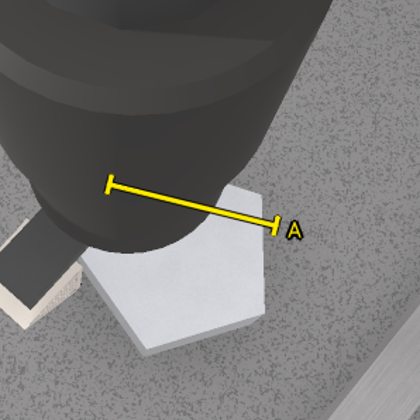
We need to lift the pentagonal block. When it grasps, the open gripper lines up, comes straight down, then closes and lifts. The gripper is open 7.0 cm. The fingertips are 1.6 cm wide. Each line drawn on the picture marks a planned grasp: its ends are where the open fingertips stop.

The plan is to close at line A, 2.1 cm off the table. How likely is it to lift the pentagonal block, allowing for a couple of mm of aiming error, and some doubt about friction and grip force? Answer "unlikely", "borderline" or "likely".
likely
